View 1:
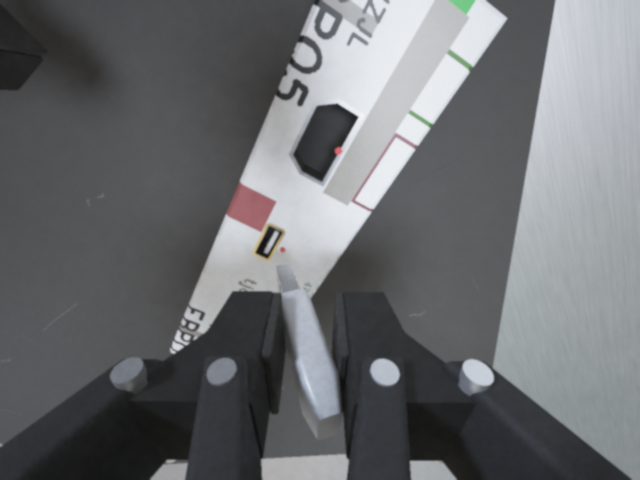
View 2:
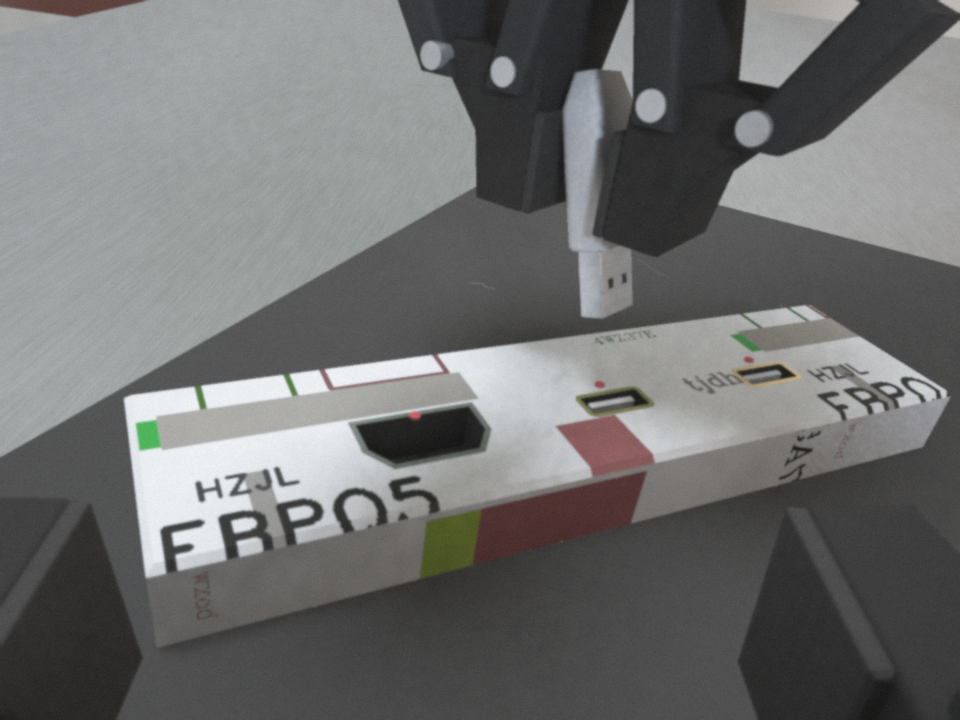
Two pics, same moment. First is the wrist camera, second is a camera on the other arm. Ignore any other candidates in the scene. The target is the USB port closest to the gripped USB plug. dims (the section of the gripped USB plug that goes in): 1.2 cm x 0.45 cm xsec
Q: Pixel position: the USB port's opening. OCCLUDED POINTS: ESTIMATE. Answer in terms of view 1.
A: (268, 242)

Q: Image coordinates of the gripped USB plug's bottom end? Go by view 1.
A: (284, 279)

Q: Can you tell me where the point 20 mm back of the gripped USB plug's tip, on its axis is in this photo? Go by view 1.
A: (301, 333)

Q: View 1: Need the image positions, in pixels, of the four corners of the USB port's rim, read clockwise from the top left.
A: (269, 225), (283, 231), (268, 259), (254, 253)

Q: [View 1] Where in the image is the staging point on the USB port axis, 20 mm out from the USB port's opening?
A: (254, 279)

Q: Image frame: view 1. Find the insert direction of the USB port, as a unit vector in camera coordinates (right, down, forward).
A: [0.03, -0.50, 0.87]

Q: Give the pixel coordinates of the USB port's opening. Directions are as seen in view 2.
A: (615, 401)

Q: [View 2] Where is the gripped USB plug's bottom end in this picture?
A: (607, 311)

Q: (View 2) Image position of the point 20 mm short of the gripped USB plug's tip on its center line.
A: (603, 200)

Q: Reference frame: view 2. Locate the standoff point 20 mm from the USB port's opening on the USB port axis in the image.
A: (640, 306)

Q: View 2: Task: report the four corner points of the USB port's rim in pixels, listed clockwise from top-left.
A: (579, 398), (634, 388), (650, 403), (593, 414)

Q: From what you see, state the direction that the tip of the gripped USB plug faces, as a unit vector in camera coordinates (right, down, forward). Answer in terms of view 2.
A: [0.08, 0.96, 0.26]

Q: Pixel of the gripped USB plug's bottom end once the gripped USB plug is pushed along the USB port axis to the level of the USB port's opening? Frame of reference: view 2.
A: (591, 377)

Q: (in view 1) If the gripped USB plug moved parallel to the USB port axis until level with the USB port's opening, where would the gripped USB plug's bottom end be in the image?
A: (290, 253)

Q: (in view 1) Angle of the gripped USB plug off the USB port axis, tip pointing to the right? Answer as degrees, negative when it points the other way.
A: -21

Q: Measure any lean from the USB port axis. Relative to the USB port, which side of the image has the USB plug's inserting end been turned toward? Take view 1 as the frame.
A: Left

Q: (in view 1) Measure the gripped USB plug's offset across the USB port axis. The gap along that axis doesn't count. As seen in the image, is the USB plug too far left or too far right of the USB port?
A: Too far right

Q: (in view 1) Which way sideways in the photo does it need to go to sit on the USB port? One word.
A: left

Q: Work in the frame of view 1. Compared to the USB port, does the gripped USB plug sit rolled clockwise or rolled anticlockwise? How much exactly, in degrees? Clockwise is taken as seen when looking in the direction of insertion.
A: 28 degrees anticlockwise

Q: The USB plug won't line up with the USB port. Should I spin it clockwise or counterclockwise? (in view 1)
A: Spin it 28° clockwise.

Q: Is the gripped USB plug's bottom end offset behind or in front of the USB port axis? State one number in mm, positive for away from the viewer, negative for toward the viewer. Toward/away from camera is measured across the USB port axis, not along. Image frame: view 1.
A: 2

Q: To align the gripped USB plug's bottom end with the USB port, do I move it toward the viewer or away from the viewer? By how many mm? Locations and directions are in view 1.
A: 2 mm toward
